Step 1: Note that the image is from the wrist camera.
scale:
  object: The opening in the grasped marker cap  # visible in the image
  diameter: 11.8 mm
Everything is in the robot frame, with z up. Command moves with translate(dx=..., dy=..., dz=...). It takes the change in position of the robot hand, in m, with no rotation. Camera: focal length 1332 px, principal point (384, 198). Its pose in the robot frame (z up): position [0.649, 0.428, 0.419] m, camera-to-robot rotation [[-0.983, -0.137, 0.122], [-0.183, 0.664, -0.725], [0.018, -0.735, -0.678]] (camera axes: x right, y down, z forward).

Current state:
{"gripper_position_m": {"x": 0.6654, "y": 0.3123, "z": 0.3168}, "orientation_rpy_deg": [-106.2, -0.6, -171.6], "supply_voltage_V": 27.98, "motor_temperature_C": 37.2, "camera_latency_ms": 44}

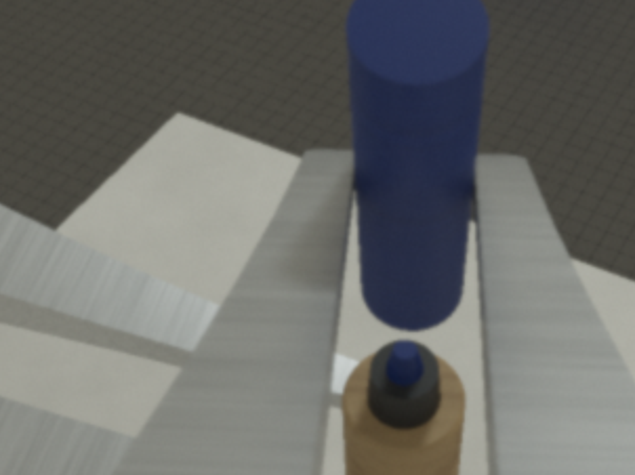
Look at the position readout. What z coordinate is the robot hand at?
0.3168
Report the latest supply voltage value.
27.98 V
